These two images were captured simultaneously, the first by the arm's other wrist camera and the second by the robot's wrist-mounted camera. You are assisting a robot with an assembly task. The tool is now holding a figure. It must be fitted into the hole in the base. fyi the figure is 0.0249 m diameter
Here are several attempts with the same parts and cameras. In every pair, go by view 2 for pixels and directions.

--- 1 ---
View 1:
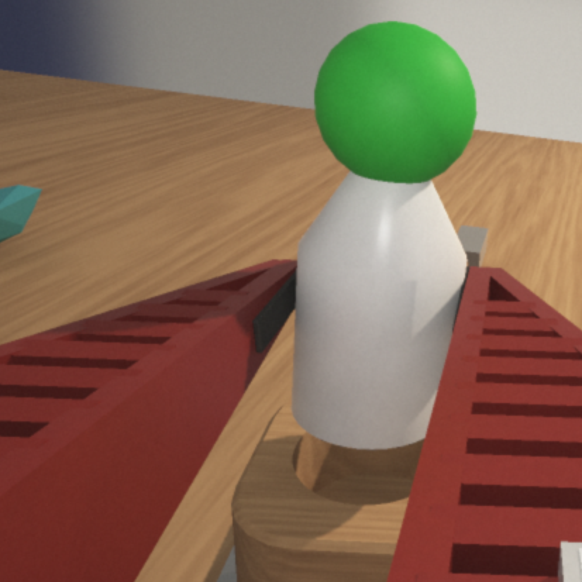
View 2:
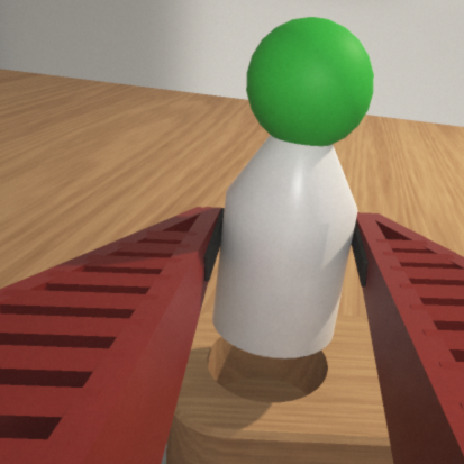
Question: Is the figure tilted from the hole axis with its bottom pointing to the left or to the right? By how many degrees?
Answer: Left, 2°
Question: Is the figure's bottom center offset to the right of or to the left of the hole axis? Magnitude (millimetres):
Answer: 0 mm

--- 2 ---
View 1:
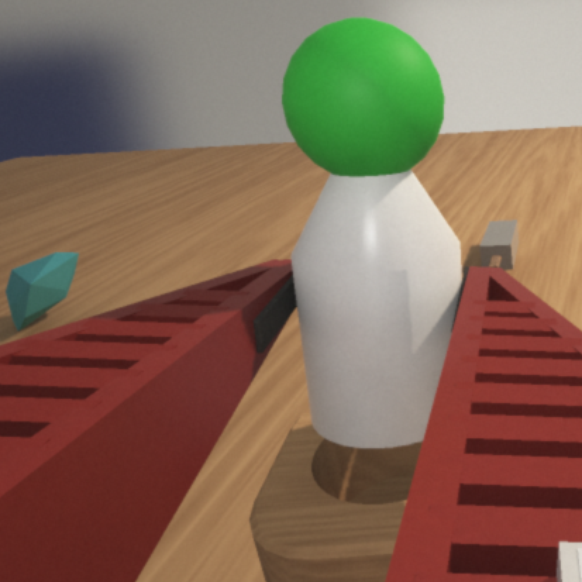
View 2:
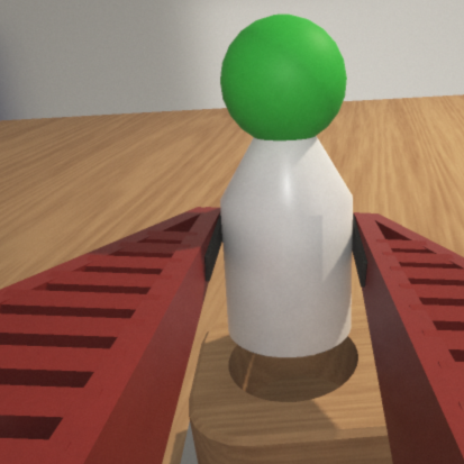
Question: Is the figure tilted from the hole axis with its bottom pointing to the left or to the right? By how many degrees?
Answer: Left, 4°
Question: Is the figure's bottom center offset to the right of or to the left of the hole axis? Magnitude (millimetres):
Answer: 0 mm

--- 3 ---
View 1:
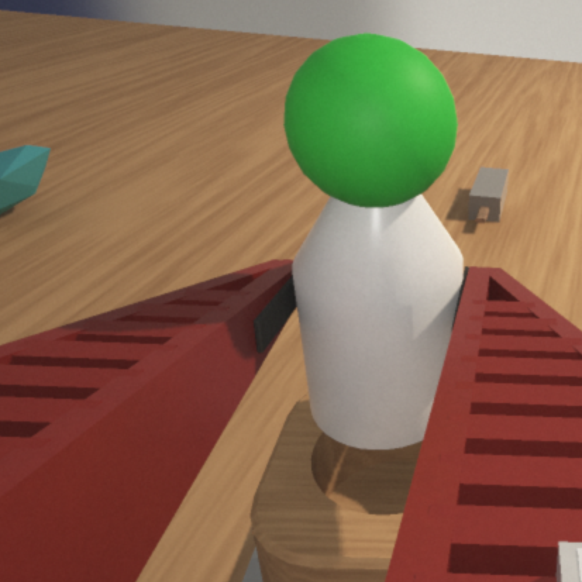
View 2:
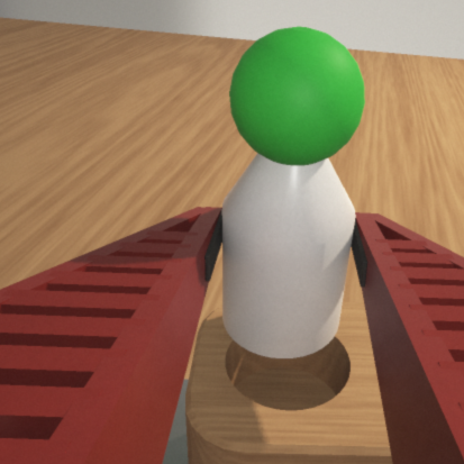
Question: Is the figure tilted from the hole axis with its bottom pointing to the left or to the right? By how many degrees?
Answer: 0°
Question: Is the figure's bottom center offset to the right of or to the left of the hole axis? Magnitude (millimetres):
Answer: Left, 2 mm

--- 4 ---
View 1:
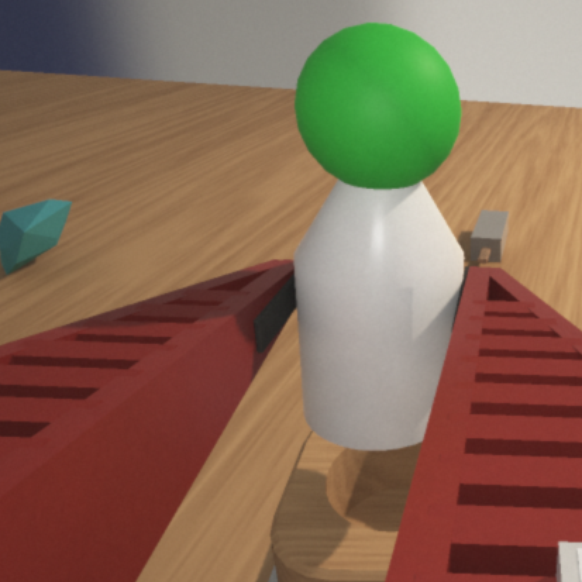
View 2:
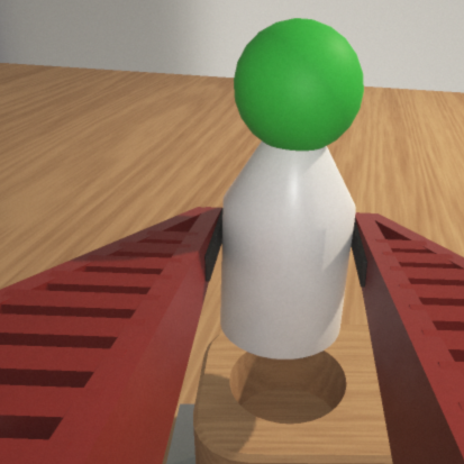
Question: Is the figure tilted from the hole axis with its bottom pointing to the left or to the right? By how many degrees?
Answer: Left, 2°
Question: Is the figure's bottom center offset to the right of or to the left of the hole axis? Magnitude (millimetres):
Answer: Left, 2 mm
